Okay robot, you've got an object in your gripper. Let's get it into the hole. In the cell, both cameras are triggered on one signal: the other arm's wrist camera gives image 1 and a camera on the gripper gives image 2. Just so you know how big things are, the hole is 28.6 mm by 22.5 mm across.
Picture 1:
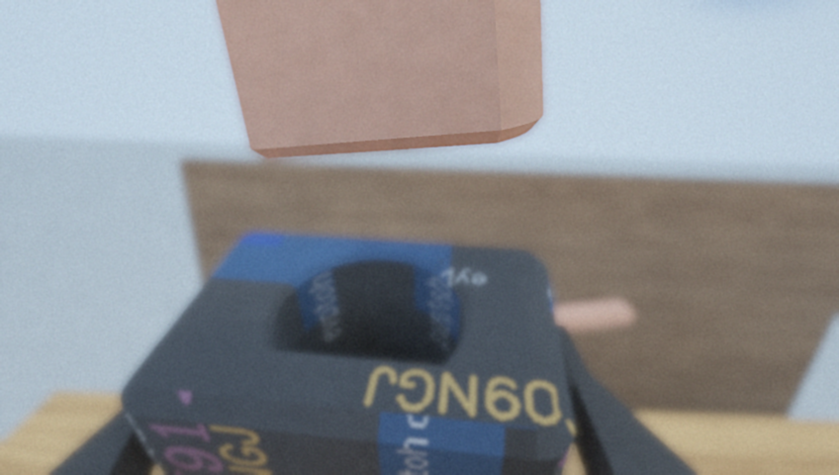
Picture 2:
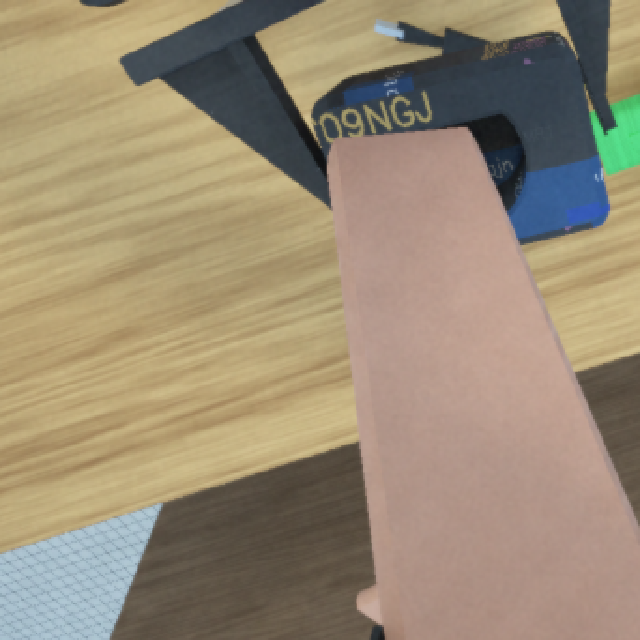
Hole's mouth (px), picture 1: [369, 311]
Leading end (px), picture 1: [399, 140]
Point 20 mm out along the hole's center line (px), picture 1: [357, 193]
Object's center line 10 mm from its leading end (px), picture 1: [384, 31]
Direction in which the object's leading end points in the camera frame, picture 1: [0.11, 0.94, 0.33]
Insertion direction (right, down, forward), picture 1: [0.01, 0.83, 0.56]
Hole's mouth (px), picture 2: [461, 164]
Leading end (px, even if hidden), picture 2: [407, 172]
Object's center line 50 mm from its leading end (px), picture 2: [447, 319]
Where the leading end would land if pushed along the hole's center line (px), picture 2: [422, 141]
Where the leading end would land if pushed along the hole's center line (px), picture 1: [406, 348]
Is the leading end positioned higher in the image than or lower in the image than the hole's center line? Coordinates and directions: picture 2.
Higher
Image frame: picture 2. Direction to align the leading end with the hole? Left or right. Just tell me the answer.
Right
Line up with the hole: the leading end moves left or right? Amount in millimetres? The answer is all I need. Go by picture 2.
Right, 7.8 mm
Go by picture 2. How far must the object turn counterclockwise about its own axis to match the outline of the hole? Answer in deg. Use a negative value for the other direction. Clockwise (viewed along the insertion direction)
10
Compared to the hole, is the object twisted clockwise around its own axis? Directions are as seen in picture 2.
Yes
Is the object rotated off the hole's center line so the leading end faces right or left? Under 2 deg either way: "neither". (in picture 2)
Left
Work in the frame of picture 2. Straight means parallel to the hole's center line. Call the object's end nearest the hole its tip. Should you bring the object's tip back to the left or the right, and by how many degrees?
The right, 10°
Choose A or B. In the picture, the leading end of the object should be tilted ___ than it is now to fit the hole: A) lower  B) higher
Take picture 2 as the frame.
A
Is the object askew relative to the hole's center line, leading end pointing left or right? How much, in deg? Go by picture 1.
Right, 4 deg
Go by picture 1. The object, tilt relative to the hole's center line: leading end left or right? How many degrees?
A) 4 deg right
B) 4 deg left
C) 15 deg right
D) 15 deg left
A
